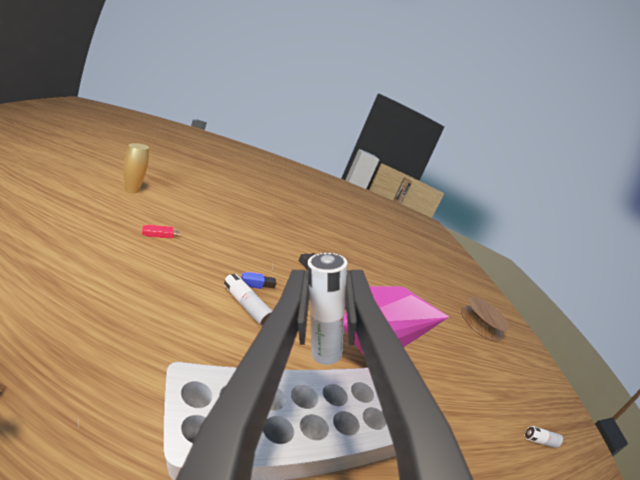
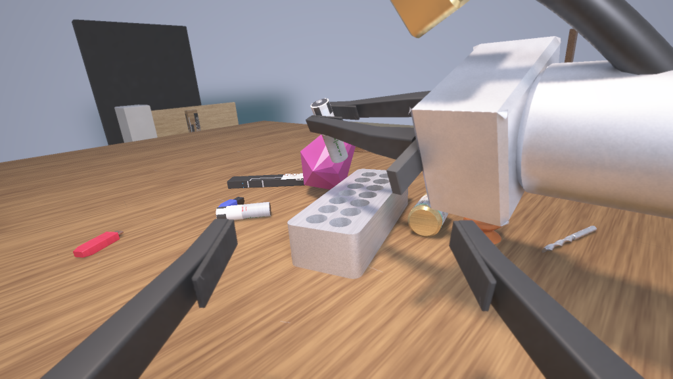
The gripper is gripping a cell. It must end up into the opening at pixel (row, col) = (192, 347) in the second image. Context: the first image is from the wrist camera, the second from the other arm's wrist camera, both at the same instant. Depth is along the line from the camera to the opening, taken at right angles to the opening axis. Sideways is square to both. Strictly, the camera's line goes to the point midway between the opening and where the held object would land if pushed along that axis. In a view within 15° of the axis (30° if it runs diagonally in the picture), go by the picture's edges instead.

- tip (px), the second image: [339, 158]
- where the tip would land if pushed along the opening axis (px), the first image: [306, 386]
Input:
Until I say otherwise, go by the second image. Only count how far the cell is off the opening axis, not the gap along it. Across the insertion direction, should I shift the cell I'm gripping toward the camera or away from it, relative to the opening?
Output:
I should shift it toward the camera.
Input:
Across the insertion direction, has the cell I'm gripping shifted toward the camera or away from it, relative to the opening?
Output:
It has shifted away from the camera.
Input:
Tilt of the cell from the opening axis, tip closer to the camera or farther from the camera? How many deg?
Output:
16 degrees farther
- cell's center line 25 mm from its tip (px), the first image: [327, 313]
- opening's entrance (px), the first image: [304, 396]
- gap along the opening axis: 2.89 cm
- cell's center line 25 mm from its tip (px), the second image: [330, 132]
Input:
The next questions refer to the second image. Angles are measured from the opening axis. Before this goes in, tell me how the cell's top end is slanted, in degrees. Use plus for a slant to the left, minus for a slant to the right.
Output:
+15°
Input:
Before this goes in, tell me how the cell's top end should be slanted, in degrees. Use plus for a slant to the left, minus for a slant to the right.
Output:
-15°
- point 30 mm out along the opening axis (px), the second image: [345, 158]
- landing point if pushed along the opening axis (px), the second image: [341, 191]
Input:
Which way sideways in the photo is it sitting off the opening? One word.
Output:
left
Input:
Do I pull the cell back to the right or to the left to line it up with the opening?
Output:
right
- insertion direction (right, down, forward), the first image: [-0.37, 0.84, 0.40]
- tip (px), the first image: [326, 354]
